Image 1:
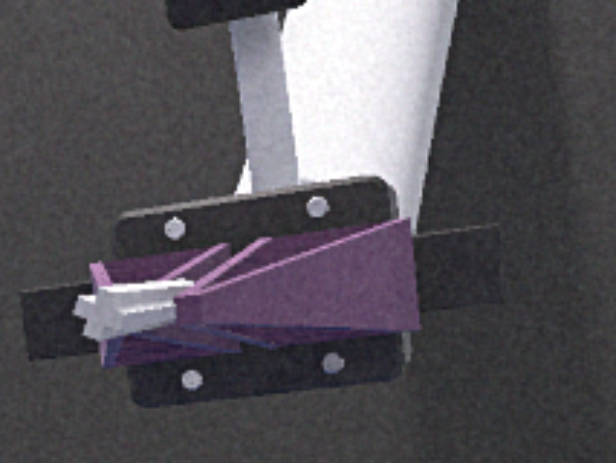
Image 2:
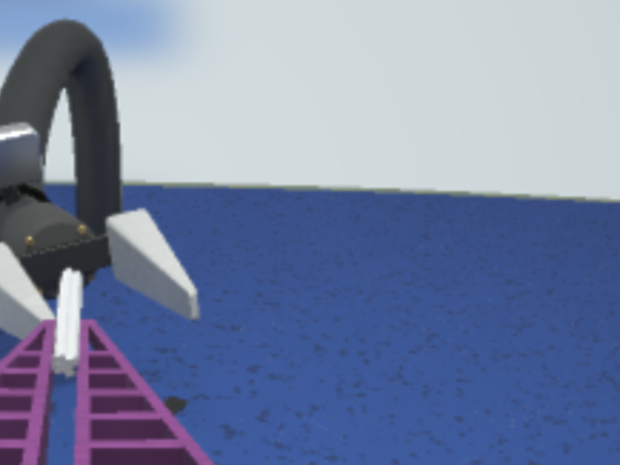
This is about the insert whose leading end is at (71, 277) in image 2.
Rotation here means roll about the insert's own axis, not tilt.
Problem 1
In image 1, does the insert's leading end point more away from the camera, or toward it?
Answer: toward
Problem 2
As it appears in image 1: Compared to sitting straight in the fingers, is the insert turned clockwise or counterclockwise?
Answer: clockwise
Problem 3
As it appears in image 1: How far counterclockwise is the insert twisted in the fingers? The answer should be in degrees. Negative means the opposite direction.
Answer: -27
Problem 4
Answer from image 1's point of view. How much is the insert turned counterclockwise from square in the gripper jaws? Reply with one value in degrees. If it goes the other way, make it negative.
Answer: -27
